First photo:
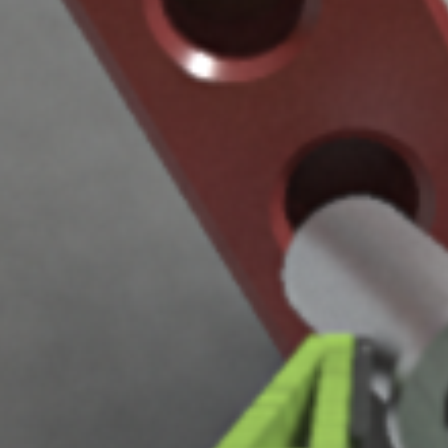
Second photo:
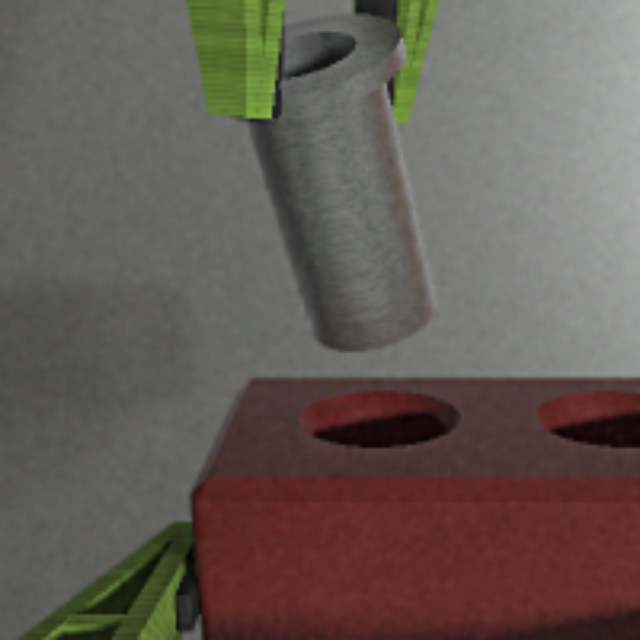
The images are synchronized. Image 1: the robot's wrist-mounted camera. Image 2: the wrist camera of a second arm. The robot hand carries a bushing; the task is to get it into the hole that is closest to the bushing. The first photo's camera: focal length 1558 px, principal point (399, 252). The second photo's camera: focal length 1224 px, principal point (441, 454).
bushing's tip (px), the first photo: (348, 262)
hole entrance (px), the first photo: (353, 207)
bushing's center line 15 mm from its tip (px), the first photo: (418, 326)
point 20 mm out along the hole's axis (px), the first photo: (374, 283)
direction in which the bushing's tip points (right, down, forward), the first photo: [-0.46, -0.38, 0.80]
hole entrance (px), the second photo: (380, 417)
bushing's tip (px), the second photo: (373, 313)
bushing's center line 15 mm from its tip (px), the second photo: (339, 190)
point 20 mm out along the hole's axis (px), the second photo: (376, 237)
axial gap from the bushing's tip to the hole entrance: 11 mm
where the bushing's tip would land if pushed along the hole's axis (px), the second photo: (375, 410)
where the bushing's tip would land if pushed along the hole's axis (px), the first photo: (337, 221)
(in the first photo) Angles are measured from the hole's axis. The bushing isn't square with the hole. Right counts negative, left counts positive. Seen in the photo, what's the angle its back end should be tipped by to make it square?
19°
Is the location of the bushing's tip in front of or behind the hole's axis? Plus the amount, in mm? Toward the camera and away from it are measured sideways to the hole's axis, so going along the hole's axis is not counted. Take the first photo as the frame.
1 mm behind
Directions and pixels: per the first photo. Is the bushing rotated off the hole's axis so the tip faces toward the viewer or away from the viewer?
toward
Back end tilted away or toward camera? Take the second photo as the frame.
toward
